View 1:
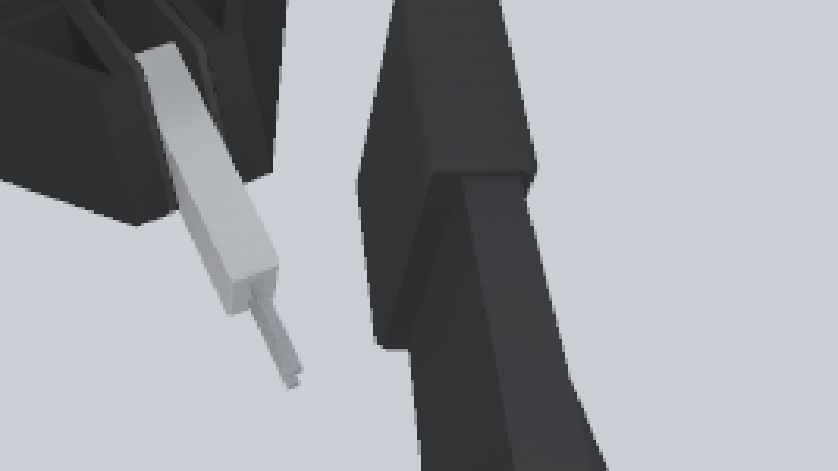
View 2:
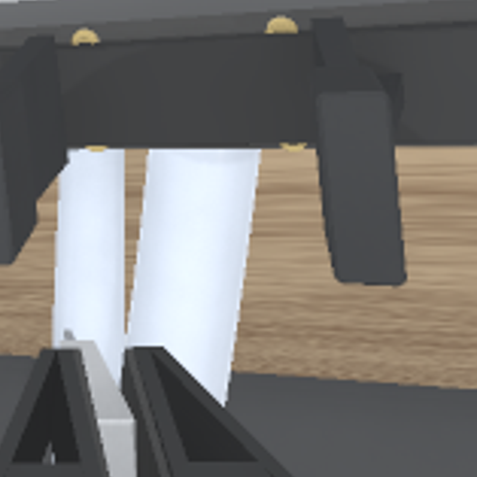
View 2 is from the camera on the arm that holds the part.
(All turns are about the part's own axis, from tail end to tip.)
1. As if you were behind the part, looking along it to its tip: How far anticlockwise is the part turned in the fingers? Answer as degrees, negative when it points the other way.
0
